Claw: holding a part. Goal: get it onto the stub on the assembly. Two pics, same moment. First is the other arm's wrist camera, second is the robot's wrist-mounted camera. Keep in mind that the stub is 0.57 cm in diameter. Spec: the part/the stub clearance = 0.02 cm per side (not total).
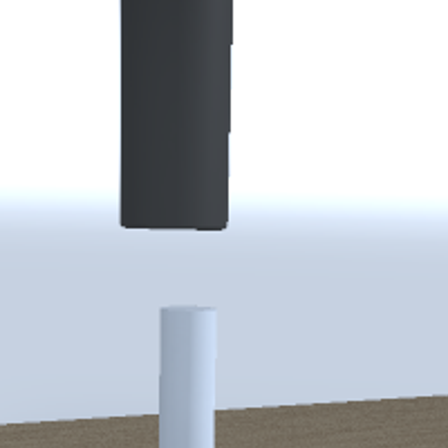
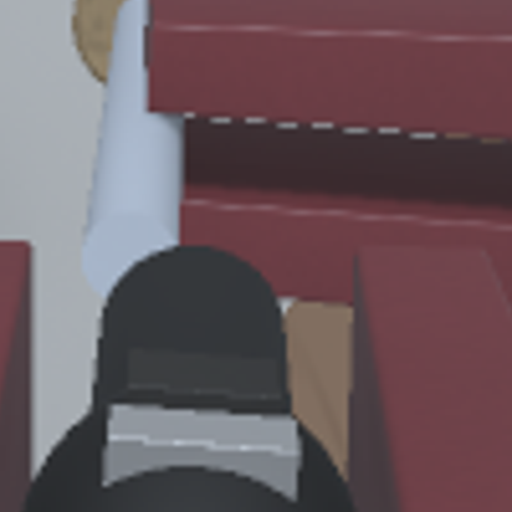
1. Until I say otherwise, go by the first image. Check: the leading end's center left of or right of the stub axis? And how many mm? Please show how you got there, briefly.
Leading end at [173, 228], stub at [188, 308]
Gap along the axis ≈ 7.8 mm
Pushed straight on, it lands at [172, 311]
Its miss has a component of 16.0 px left
Scale that way ≈ 10.1 px/mm
Offset = 16.0 / 10.1 = 1.6 mm
Answer: 1.6 mm left

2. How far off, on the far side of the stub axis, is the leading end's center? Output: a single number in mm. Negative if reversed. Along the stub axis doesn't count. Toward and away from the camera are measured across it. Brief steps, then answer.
The first image: leading end at [173, 228], stub at [188, 308]
The second image: leading end at [192, 331], stub at [129, 258]
Let g be the gap along the axis, d the offset away from the first image's camera, and s the offset to the right in the first image
s ≈ -1.6 mm
In the first image it looks 7.4 mm out along the axis: 1.0 g + 0.08 d = 7.4
In the second image it looks 3.8 mm across the axis (right is positive): -1.0 d - 0.02 s = 3.8
Solving: g = 7.7 mm, d = -3.8 mm
Answer: -3.8

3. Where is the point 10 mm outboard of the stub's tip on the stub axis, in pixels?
[190, 204]

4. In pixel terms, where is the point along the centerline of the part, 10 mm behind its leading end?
[175, 117]

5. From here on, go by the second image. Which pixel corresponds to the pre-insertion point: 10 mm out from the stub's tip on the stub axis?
[125, 312]

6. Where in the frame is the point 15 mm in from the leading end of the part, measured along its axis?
[190, 426]

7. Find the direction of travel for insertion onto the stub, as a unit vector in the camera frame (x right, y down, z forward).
[-0.01, -0.35, 0.94]

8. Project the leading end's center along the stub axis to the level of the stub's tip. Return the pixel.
[193, 289]
